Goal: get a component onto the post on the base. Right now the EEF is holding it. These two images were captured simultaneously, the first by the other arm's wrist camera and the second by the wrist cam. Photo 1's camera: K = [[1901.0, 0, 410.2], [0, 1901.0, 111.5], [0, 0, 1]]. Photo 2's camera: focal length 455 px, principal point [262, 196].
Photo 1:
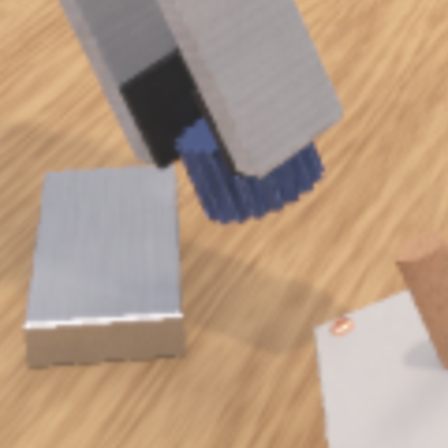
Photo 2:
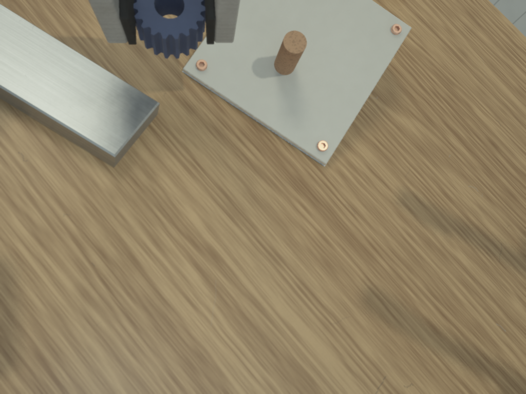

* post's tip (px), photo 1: [418, 246]
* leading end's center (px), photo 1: [265, 191]
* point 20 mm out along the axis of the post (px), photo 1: [371, 141]
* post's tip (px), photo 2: [295, 42]
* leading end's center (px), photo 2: [171, 27]
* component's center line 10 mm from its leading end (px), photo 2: [169, 12]
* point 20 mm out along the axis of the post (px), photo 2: [307, 15]
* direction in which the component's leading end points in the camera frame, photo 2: [-0.16, 0.13, 0.98]
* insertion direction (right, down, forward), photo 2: [-0.13, 0.10, 0.99]
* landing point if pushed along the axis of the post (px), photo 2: [171, 33]
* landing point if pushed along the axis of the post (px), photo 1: [275, 214]

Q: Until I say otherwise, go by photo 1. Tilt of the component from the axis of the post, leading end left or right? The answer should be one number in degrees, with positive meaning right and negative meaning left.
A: -2

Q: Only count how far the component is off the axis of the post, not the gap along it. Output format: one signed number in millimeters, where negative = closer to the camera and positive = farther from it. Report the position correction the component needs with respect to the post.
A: -40.3

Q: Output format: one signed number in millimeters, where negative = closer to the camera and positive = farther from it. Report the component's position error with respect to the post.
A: 40.3

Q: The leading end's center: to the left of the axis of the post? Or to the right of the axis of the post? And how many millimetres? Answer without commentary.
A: 20.0 mm left

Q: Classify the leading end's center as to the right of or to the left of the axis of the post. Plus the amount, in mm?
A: 20.0 mm left

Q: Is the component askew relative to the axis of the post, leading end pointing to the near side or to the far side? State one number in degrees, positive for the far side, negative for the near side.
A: 1

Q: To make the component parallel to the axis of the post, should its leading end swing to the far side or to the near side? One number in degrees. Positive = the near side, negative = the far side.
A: 1

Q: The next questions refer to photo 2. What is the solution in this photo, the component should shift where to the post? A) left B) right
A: B
